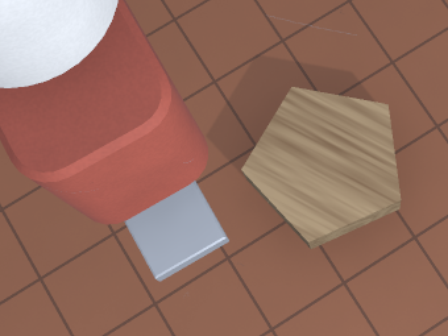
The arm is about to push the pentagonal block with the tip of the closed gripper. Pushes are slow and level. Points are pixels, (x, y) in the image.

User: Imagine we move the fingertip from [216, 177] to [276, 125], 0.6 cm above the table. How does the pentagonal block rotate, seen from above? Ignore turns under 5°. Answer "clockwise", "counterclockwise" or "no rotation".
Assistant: clockwise
